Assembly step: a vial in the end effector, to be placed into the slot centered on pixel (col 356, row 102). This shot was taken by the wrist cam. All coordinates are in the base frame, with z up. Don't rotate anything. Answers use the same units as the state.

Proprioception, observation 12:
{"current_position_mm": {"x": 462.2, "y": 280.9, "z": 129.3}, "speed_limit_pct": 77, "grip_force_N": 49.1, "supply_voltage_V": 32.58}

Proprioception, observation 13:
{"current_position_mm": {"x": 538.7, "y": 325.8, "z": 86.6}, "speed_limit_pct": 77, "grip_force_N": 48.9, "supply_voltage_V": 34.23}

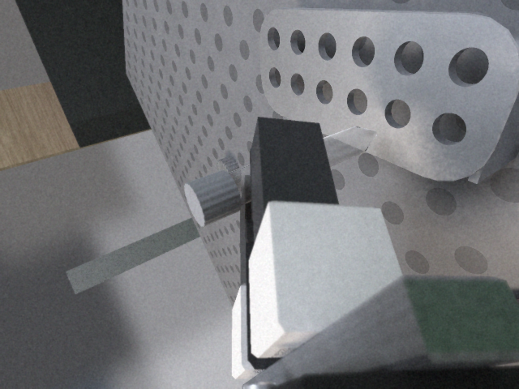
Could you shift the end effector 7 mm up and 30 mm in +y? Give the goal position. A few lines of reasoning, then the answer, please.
Now at {"x": 538.7, "y": 325.8, "z": 86.6}
Move by {"x": 0.0, "y": 30.0, "z": 7.0}
x: 538.7 + 0.0 = 538.7
y: 325.8 + 30.0 = 355.8
z: 86.6 + 7.0 = 93.6
Answer: {"x": 538.7, "y": 355.8, "z": 93.6}
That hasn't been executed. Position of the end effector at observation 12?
{"x": 462.2, "y": 280.9, "z": 129.3}
